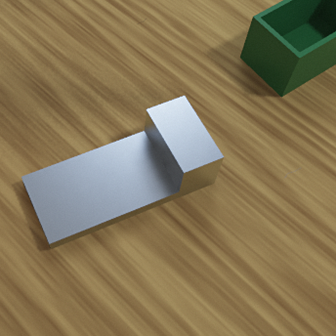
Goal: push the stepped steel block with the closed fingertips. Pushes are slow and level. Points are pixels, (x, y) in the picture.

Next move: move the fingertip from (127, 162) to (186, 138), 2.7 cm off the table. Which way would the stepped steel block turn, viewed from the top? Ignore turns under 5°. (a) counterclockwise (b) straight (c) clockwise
b
